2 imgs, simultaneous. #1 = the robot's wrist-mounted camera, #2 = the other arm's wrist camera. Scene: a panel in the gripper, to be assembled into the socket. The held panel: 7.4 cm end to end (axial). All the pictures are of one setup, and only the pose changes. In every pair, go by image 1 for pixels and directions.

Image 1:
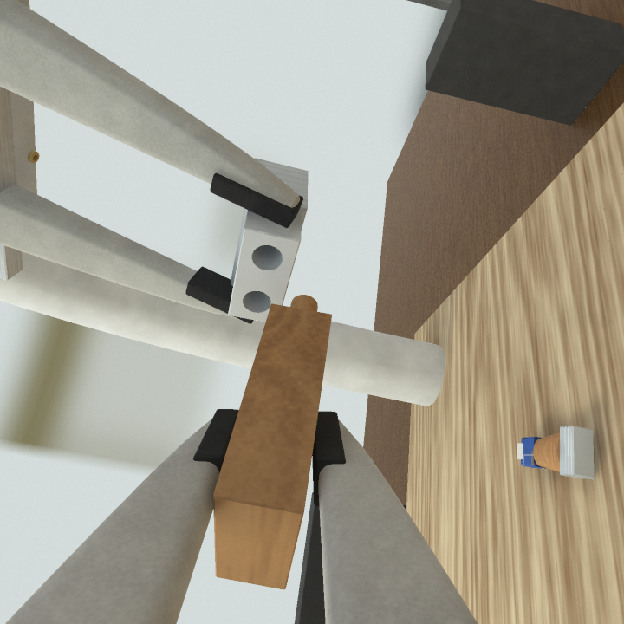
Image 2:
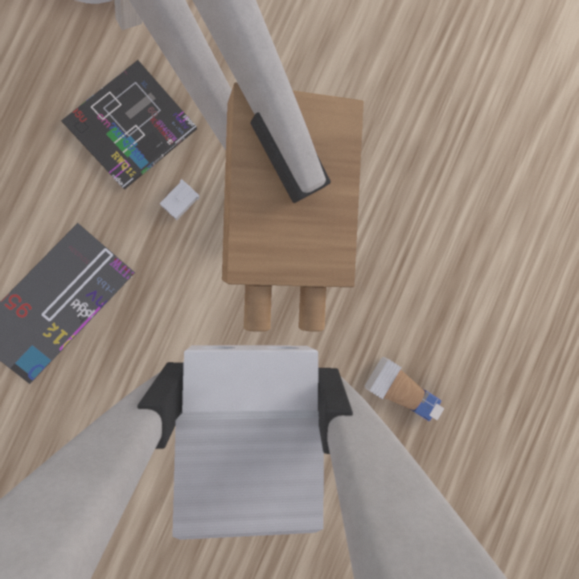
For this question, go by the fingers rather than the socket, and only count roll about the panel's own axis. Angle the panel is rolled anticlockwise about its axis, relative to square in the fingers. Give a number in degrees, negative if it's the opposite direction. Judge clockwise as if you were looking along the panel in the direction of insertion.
-5
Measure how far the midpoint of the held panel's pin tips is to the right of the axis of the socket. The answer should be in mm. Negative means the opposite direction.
14.3
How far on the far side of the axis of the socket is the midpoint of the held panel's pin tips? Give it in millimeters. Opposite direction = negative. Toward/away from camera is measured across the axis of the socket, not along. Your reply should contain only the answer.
13.9
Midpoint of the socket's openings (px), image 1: (261, 280)

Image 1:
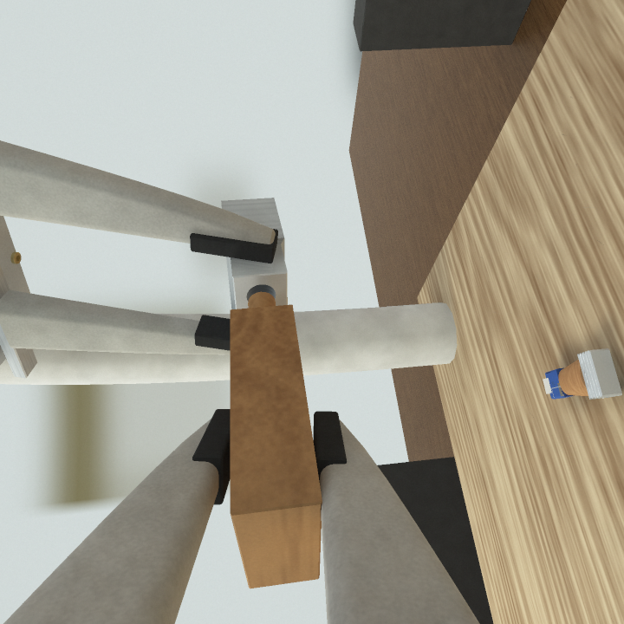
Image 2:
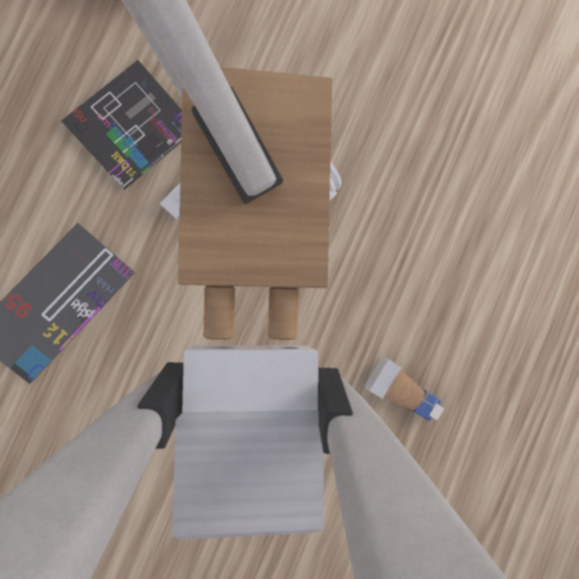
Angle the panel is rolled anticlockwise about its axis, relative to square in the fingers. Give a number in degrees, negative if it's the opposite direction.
2
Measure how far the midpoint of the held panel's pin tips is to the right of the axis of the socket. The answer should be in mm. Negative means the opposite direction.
0.1
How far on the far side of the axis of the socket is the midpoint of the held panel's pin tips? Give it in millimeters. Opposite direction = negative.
-0.1
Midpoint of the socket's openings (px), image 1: (262, 316)

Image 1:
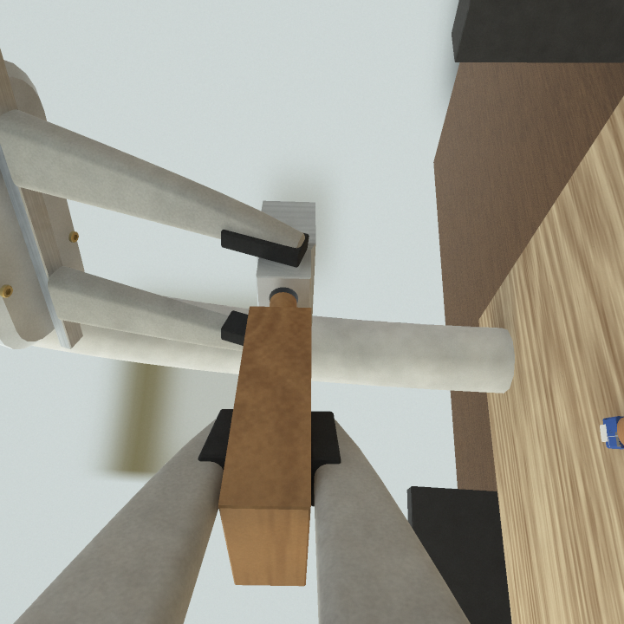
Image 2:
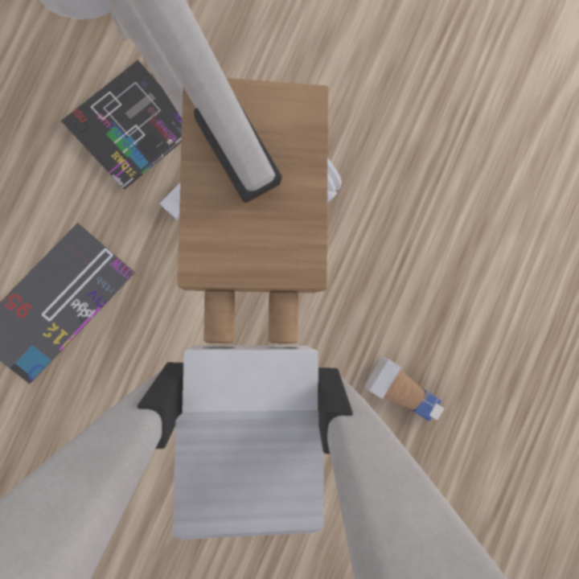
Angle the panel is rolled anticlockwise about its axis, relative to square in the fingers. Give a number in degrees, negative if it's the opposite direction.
0
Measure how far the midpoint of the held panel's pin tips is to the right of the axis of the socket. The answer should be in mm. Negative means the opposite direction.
0.0
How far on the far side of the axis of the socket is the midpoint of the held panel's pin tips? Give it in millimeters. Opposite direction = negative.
0.0
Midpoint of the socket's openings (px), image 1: (283, 319)

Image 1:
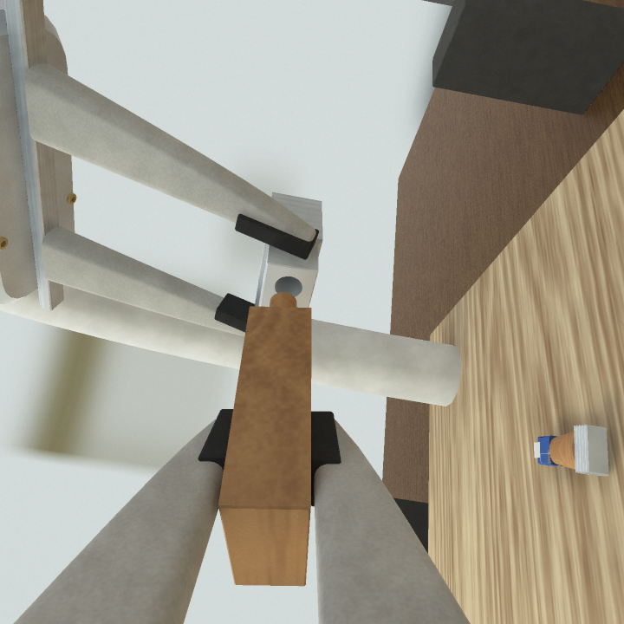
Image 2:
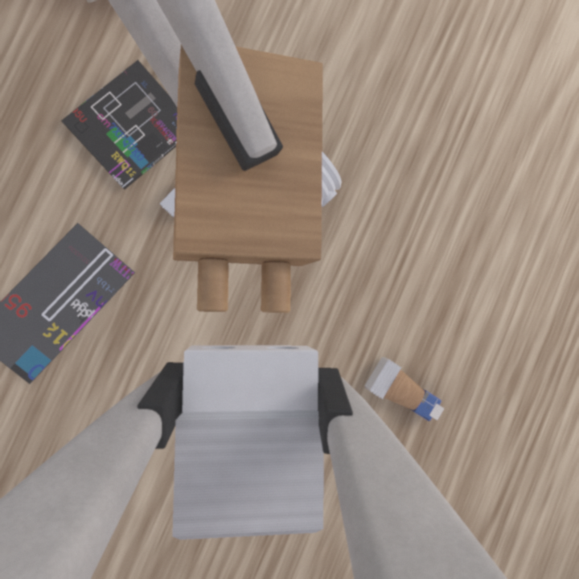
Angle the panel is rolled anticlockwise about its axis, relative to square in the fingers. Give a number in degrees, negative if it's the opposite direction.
0
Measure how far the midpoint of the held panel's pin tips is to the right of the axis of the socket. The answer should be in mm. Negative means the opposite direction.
0.2
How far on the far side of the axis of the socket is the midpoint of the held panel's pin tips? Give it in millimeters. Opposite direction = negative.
-2.1
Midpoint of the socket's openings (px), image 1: (284, 307)
